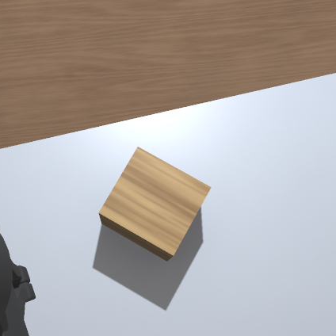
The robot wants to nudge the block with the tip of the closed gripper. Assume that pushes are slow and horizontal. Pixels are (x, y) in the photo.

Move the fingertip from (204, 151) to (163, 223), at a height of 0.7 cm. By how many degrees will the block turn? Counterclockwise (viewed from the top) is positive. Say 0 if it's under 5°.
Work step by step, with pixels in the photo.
In the photo, it goes mostly down.
The center of mass is at (153, 206). Projected to the push's height, it's at (151, 211).
The push's line passes right of the center of mass.
Pushing down, right of the center of mass, turns it clockwise.
Answer: -46
